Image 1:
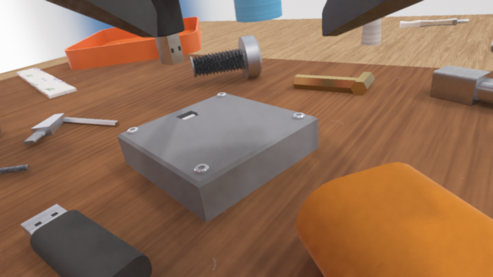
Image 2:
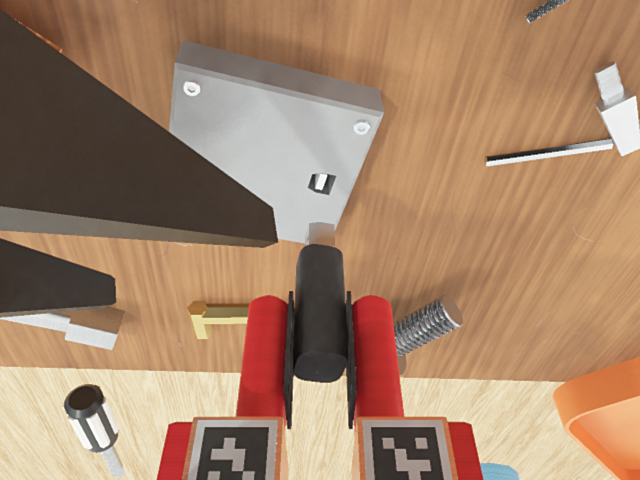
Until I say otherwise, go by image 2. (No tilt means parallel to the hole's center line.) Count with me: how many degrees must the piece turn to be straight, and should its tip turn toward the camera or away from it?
2 degrees, toward the camera.

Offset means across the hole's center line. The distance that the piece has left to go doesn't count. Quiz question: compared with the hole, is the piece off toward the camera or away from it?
Toward it

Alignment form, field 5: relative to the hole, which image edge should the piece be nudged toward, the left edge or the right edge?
Right edge

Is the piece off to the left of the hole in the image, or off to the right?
It's off to the left.
